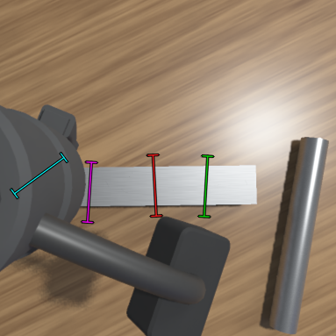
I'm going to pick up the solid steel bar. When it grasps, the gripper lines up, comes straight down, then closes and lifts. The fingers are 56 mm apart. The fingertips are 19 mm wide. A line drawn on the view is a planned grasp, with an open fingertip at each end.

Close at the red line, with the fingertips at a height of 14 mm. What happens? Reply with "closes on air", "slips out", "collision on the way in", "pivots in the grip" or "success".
success
